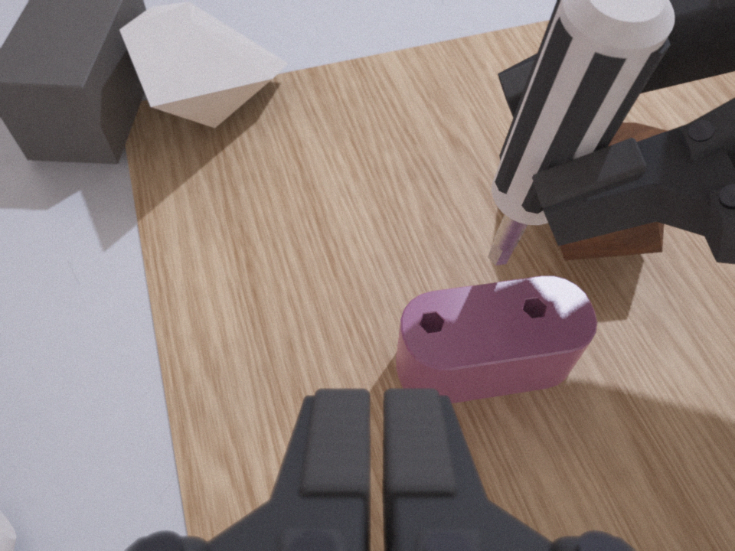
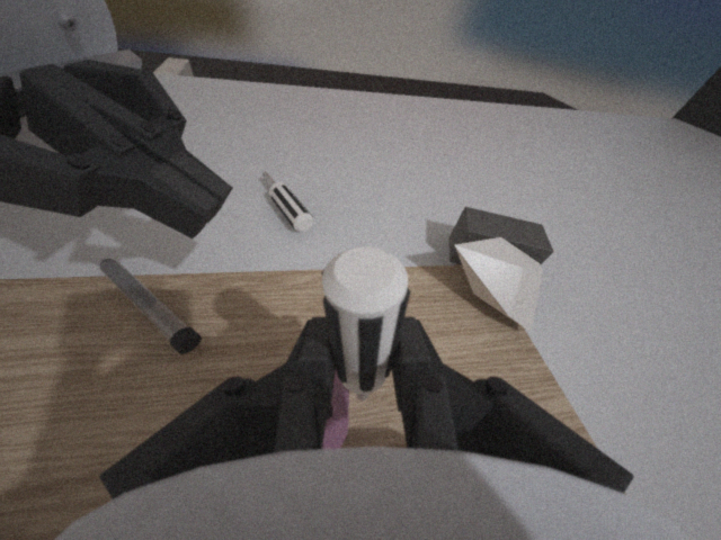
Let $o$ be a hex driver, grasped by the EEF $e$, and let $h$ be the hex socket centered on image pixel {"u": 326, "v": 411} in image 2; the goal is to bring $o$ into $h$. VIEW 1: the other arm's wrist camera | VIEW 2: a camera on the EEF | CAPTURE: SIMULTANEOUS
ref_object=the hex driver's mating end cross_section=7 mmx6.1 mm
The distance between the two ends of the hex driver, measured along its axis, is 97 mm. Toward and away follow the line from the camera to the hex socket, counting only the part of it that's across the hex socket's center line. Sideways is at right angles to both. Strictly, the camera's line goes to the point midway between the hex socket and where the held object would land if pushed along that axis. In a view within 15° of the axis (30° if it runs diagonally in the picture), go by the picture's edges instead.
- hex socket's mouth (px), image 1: (535, 307)
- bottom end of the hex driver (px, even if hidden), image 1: (498, 256)
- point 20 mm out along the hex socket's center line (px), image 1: (552, 270)
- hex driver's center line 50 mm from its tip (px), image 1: (545, 159)
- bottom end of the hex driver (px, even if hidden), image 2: (362, 394)
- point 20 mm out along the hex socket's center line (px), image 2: (327, 400)
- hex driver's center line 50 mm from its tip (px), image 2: (363, 354)
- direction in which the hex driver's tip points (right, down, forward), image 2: [0.00, 0.65, 0.76]
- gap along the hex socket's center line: 4 mm
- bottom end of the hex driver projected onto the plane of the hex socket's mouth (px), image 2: (361, 396)
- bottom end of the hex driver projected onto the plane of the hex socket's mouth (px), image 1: (495, 264)
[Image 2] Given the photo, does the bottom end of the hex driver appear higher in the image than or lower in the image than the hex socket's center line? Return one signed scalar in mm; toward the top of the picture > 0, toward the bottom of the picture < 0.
7
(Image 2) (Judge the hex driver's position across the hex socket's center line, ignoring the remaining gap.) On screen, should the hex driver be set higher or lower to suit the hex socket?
lower
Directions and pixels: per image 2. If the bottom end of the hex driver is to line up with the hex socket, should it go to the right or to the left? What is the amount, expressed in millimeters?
left, 17 mm
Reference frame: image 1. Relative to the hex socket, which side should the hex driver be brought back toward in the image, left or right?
Right
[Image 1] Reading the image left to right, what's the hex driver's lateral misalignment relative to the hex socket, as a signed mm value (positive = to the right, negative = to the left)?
-16 mm
